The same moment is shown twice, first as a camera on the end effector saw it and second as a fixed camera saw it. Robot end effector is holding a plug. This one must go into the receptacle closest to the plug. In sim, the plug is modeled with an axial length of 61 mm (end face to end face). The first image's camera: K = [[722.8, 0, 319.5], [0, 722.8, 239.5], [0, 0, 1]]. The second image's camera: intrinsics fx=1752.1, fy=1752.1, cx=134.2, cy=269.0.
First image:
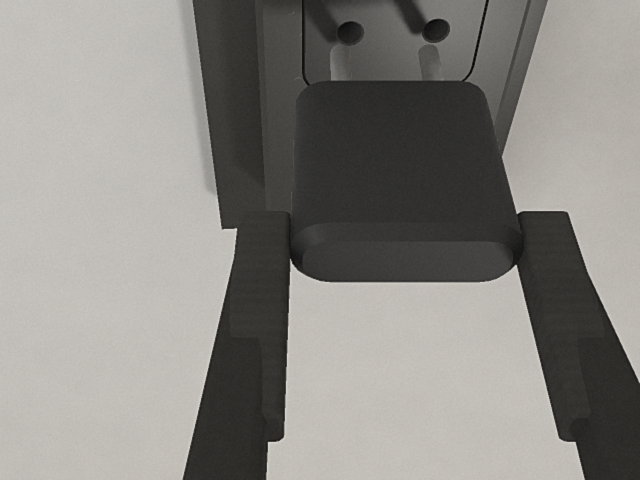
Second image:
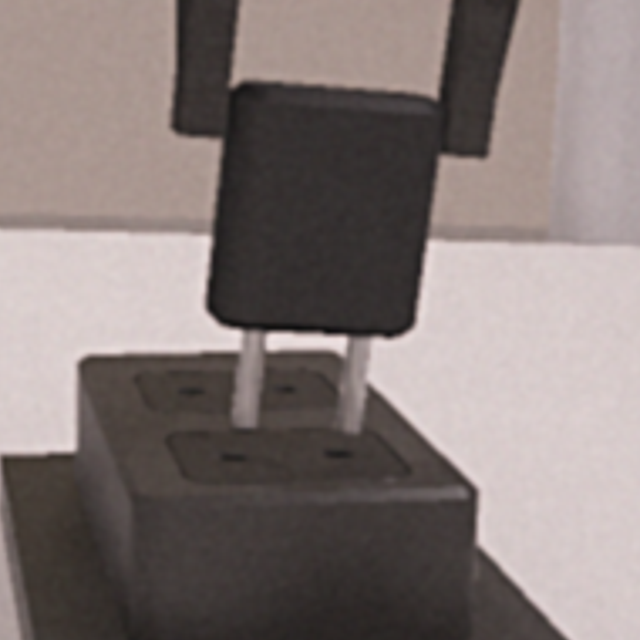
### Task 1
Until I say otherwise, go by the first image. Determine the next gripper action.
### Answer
Swing the plug's back end 3.7° to the right and 4.2° away from the viewer, pivoting on its leading end. Shift the plug 2.8 mm to the right and 1.4 mm toward the viewer. Then guide it straight in.
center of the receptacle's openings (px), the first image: (393, 32)
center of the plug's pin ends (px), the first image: (384, 51)
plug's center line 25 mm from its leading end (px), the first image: (392, 123)
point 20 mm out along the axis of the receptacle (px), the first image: (407, 90)
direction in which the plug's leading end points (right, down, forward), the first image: [0.00, -0.73, 0.68]
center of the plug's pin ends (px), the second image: (295, 429)
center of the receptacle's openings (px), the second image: (284, 454)
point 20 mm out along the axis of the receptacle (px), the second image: (288, 344)
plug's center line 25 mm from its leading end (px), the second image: (312, 293)
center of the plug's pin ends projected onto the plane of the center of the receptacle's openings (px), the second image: (295, 450)
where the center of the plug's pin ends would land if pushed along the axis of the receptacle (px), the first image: (381, 41)
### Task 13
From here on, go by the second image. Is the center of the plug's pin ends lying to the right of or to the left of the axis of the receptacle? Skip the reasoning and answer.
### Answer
right
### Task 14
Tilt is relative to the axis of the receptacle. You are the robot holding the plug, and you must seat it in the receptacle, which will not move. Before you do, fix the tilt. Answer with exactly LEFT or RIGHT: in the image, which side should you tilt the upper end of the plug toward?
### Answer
LEFT
